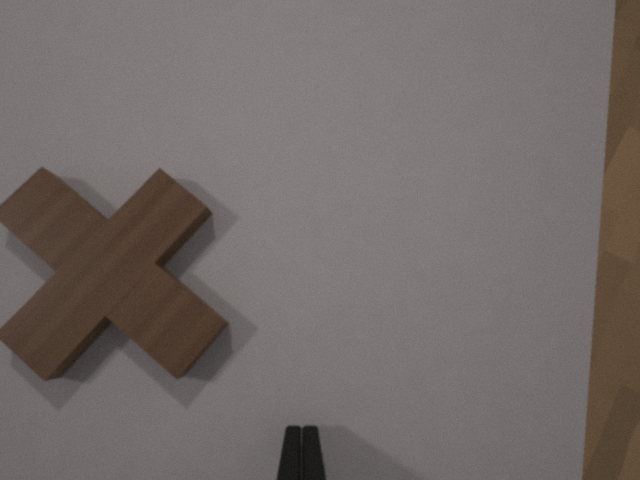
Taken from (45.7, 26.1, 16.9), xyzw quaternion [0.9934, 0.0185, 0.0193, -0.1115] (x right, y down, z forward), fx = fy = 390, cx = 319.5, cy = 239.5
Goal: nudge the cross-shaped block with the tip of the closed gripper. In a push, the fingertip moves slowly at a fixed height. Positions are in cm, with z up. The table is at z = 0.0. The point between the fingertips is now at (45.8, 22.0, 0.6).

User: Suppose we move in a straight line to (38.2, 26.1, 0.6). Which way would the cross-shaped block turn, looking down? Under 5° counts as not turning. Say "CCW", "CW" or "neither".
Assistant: CW

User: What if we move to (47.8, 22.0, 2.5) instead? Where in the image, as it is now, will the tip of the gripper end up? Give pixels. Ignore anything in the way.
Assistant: (358, 453)
